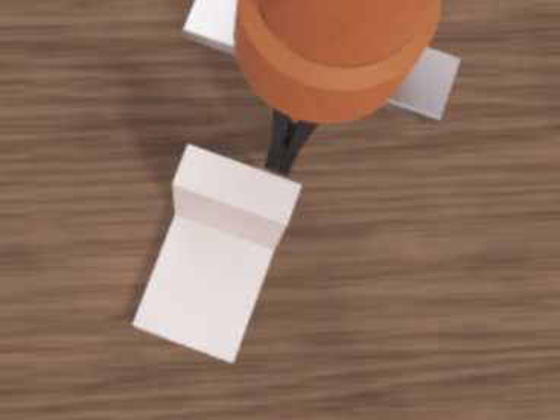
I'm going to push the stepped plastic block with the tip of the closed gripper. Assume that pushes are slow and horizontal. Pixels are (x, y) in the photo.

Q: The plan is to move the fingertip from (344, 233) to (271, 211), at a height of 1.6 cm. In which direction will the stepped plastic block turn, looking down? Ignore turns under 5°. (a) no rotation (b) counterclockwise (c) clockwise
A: b
